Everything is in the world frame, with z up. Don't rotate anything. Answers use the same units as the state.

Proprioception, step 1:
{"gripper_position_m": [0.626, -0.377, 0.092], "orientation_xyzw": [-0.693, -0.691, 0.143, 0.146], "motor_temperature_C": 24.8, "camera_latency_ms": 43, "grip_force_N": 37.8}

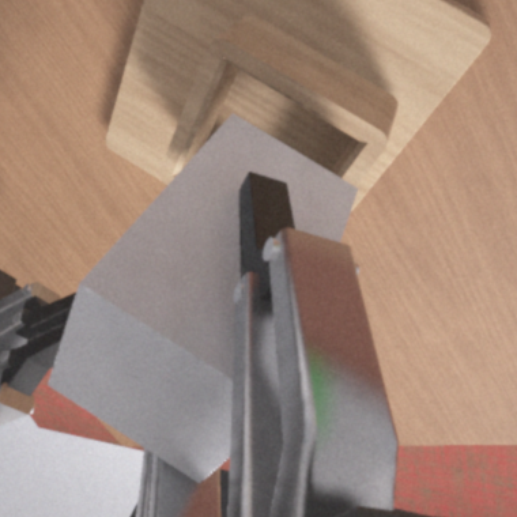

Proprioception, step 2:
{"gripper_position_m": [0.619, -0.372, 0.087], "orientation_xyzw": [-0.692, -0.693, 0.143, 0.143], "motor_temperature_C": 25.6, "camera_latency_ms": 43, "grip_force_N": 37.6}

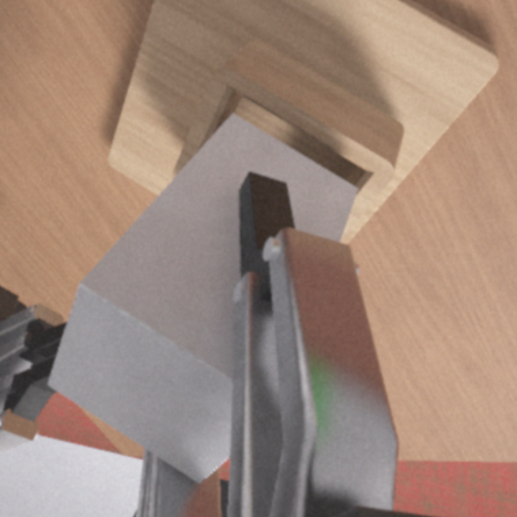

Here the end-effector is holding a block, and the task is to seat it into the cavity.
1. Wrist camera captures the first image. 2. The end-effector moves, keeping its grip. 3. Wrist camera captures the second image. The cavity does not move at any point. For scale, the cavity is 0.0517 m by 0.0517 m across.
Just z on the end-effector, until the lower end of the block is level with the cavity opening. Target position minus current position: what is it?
[0.000, 0.000, -0.006]
